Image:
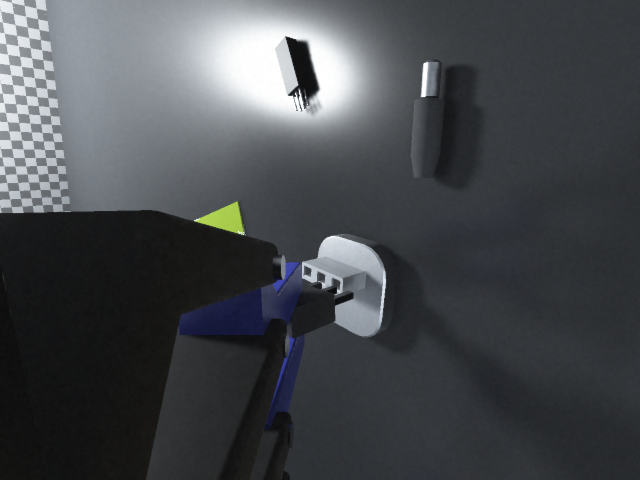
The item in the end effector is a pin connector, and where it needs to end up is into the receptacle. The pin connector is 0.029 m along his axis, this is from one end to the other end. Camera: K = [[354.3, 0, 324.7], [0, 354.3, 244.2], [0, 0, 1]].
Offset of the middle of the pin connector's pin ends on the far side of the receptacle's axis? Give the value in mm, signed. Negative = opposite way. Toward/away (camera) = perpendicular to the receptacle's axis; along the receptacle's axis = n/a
-7.7
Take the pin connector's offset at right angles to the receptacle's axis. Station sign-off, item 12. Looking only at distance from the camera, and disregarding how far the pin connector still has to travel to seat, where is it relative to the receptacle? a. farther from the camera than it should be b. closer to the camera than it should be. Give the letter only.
b
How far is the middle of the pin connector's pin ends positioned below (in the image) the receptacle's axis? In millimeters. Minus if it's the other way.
5.5
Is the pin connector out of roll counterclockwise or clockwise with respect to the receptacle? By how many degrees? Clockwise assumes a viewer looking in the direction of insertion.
Counterclockwise, 6 degrees
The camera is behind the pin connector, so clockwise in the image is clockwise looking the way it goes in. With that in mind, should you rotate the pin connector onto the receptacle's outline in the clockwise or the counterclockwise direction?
Rotate it in the clockwise direction.
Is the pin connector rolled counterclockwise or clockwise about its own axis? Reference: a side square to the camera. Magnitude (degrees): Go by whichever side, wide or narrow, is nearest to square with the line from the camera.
Clockwise, 25 degrees
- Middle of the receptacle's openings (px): (321, 278)
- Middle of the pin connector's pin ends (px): (334, 289)
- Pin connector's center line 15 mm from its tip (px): (301, 300)
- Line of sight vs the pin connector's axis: 50 degrees
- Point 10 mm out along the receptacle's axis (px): (300, 284)
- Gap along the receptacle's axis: 2.0 mm
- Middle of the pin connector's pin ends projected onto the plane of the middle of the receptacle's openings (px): (338, 288)
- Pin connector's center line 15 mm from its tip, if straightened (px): (301, 300)
